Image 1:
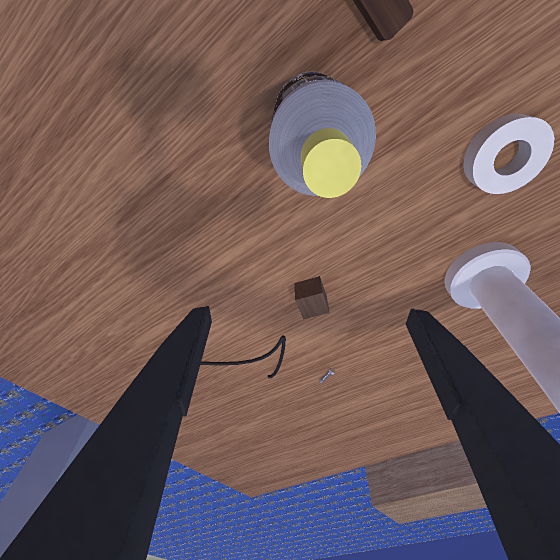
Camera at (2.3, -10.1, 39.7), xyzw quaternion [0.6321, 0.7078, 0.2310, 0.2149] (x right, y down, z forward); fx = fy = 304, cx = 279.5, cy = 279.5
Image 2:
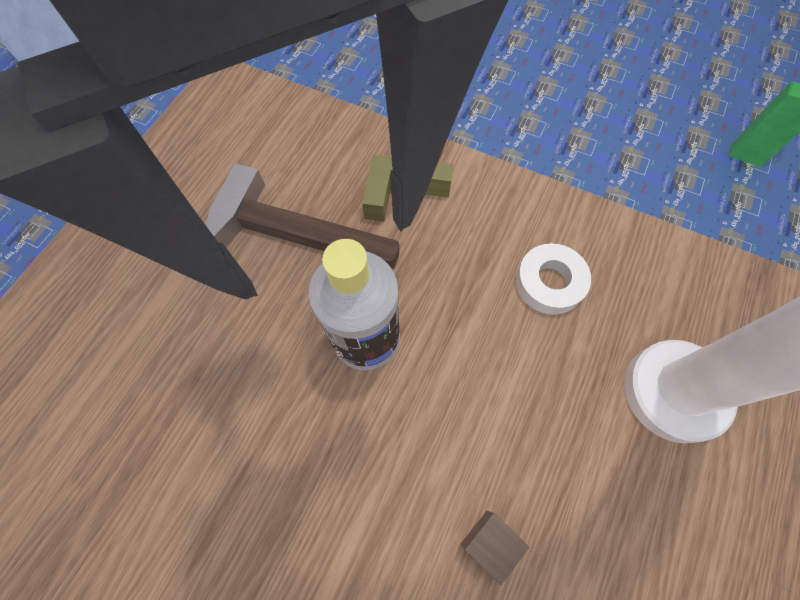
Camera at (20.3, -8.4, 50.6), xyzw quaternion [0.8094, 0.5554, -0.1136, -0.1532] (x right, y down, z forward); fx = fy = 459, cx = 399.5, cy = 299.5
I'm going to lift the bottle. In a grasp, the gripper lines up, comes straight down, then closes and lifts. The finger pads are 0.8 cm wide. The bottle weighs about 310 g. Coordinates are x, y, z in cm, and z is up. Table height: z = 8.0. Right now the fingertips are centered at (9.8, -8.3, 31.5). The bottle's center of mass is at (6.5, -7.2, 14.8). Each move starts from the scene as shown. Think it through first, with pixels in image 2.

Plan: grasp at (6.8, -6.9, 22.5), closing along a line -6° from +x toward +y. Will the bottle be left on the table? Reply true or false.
Open fingertips: (342, 230) and (366, 324)
Their height above the table: 14.5 cm
Way in: clear.
The fingers overlap it by 2.2 cm from their tips.
Width at the pads: 2.8 cm
Once gripped, the pads press on it head-on.
Weight: about 310 g
Center of mass: (359, 312), 0.4 cm horizontally from the middle of where it's gripped
The pads can hold that.
Answer: false

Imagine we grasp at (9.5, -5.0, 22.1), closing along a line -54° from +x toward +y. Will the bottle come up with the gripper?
Open fingertips: (364, 346) and (423, 261)
Their height above the table: 14.1 cm
Way in: clear.
Between the pads: nothing. They close 1.9 cm to the side of it.
Answer: No

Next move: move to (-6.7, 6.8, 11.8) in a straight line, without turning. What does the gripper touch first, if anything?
Path of the gripper's tip: (327, 256) to (449, 164)
Height above the table: 23.5 cm to 3.8 cm
Nothing is in the way.
Answer: Nothing

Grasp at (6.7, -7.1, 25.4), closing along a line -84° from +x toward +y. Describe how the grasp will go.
Open fingertips: (291, 278) and (397, 231)
Their height above the table: 17.4 cm
Way in: clear.
Between the pads: nothing. They close 0.7 cm short of it.
Answer: The fingers miss it, and close on air.

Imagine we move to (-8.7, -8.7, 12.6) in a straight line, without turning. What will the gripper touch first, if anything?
Path of the gripper's tip: (327, 256) to (298, 191)
Height above the table: 23.5 cm to 4.6 cm
Nothing is in the way.
Answer: Nothing

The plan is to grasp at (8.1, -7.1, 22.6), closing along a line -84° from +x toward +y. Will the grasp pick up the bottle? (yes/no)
Open fingertips: (308, 314) and (406, 268)
Their height above the table: 14.6 cm
Way in: clear.
The fingers overlap it by 2.1 cm from their tips.
They meet a corner or a slope.
That's too steep for friction to hold.
Answer: no
